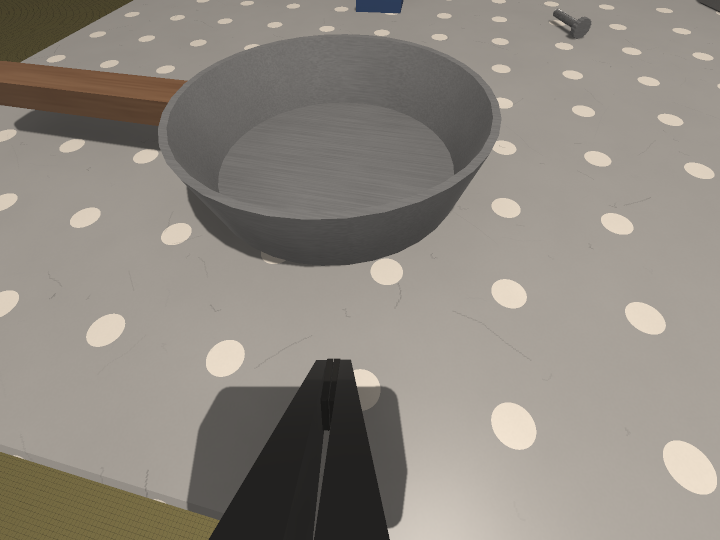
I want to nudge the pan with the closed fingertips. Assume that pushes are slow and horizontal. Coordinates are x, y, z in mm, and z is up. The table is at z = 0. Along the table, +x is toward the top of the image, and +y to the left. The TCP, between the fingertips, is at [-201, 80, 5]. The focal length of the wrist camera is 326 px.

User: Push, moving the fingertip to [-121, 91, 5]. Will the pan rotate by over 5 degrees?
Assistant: No

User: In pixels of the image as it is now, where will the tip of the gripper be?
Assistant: [320, 207]

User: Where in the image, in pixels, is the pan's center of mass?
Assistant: [316, 146]

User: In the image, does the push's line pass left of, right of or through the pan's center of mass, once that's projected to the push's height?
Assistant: Through it
